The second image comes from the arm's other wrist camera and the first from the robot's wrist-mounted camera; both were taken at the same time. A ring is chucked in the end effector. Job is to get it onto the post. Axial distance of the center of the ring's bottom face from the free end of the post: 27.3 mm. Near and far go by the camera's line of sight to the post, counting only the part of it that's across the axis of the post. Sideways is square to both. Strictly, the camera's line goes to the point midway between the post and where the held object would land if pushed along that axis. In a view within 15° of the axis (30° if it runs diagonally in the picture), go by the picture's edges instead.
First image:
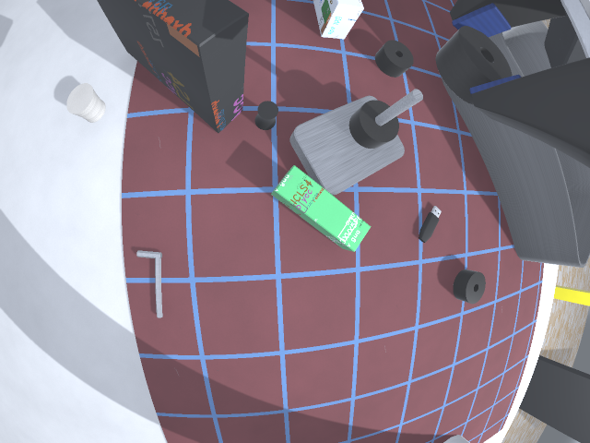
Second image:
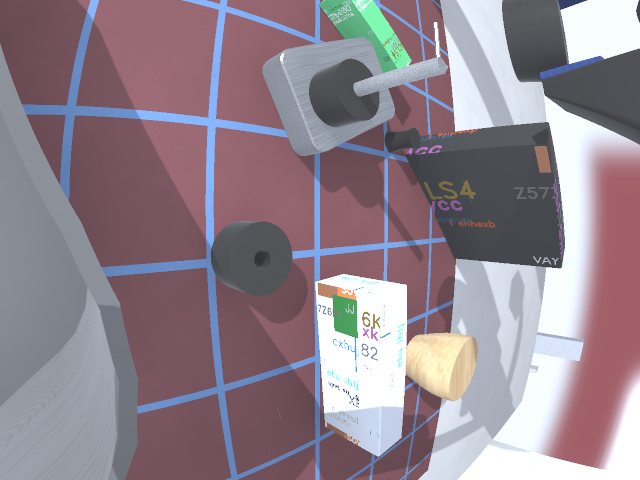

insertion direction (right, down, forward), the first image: [-0.20, 0.00, 0.98]
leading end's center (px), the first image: [462, 75]

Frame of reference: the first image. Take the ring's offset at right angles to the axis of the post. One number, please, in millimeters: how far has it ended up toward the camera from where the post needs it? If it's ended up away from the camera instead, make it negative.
-1 mm
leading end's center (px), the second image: [514, 39]
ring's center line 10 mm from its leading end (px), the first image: [477, 62]

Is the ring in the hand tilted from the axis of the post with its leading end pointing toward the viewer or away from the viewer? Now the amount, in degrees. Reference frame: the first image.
0.0°

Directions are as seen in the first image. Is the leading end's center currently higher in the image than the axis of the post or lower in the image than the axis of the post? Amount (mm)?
3 mm lower

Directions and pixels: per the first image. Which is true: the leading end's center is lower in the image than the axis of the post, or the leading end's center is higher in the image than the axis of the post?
lower
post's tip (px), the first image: [418, 94]
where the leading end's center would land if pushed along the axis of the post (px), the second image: [437, 57]
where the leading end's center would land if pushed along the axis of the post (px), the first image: [423, 99]

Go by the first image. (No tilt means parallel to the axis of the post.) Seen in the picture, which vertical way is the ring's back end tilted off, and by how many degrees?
Up, 6.7°

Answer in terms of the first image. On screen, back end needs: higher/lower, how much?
Lower, 6.7°
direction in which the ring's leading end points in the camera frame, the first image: [-0.13, 0.09, 0.99]
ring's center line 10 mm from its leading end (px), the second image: [545, 37]
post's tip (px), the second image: [442, 65]
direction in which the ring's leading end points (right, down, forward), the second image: [-0.71, -0.15, 0.69]

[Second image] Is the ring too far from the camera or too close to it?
Too close to the camera, by 1 mm.

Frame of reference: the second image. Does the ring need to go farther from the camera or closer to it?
Farther from the camera, by 1 mm.
